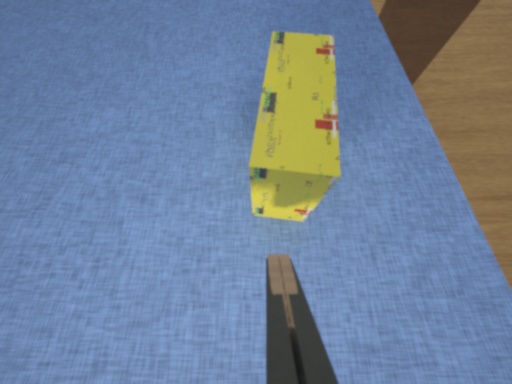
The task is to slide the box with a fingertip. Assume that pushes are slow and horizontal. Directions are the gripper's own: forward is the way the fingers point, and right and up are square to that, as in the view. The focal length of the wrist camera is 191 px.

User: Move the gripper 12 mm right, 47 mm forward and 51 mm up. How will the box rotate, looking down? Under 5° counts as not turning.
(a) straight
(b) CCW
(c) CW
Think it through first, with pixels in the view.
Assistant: The push goes from (277, 268) to (290, 152).
In the view, it goes mostly up.
The center of mass is at (289, 134). Projected to the push's height, it's at (295, 105).
The push's line passes through the center of mass.
Pushing up, through the center of mass, slides it with almost no turn.
Answer: a

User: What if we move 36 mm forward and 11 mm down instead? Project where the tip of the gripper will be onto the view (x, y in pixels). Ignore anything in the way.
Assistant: (271, 245)

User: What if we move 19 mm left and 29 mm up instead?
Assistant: (237, 215)
